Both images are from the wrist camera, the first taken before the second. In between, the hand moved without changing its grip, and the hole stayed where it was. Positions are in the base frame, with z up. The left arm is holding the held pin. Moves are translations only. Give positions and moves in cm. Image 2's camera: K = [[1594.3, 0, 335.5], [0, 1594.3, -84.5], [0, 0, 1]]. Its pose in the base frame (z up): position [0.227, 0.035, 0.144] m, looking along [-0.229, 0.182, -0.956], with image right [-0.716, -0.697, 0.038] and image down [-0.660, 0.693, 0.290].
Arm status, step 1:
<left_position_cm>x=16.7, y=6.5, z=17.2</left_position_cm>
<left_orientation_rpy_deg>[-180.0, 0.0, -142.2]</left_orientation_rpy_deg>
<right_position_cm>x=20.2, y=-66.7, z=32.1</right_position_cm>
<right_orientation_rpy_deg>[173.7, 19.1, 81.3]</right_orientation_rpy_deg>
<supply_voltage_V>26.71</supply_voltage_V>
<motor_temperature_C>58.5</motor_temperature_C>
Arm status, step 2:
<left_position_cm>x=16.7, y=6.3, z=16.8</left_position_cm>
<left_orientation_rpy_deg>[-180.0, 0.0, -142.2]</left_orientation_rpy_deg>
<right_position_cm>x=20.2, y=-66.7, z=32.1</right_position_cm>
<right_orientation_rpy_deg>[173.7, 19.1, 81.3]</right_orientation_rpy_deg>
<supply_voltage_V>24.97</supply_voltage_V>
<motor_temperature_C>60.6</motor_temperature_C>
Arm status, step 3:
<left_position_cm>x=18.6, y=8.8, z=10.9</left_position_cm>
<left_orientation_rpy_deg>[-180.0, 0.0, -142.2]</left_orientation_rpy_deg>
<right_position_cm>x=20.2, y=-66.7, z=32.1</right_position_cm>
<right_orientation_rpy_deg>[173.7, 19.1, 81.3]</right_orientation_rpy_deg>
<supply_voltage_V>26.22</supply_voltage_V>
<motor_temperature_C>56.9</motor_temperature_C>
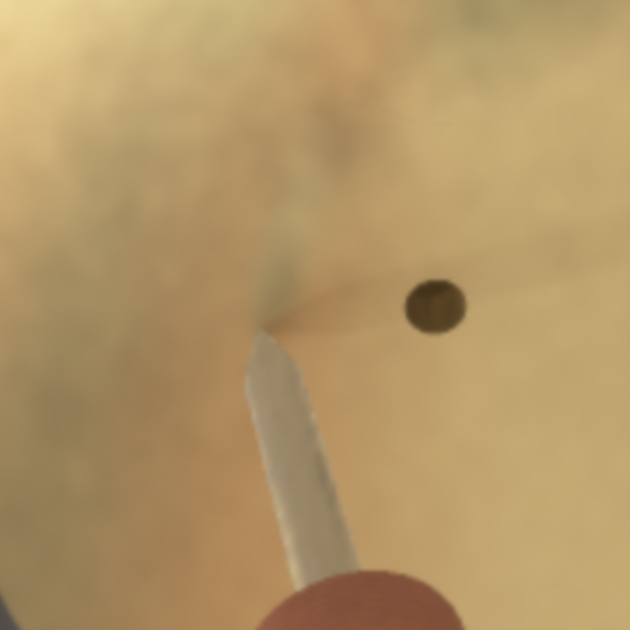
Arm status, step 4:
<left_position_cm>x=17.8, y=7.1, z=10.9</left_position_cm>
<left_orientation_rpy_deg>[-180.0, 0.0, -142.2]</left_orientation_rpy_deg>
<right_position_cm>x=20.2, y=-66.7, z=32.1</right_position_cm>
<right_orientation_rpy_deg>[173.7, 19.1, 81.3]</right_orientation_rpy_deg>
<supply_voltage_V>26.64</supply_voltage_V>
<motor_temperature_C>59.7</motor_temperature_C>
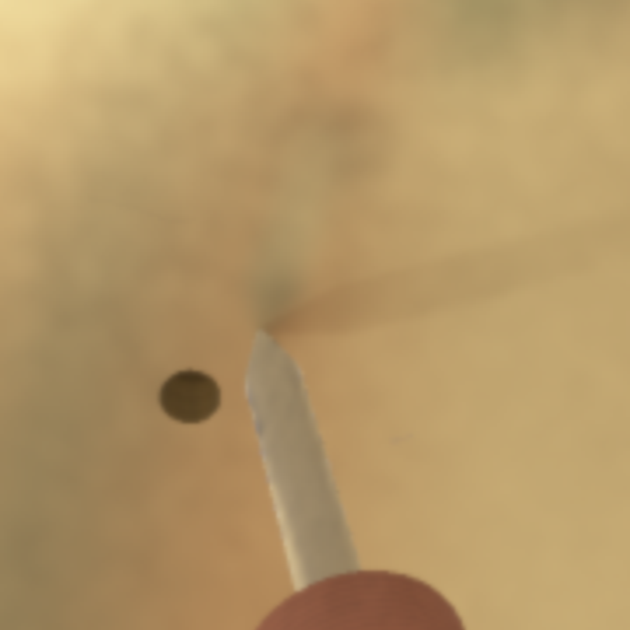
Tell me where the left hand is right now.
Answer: x=17.8, y=7.1, z=10.9
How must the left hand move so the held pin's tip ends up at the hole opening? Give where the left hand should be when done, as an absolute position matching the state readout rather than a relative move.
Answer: x=17.8, y=7.8, z=10.9
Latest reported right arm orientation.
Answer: [173.7, 19.1, 81.3]
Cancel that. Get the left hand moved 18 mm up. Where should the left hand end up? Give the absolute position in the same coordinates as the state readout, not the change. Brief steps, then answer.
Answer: Now at x=17.8, y=7.1, z=10.9
Move by x=0.0, y=0.0, z=1.8
x: 17.8 + 0.0 = 17.8
y: 7.1 + 0.0 = 7.1
z: 10.9 + 1.8 = 12.7
Final answer: x=17.8, y=7.1, z=12.7
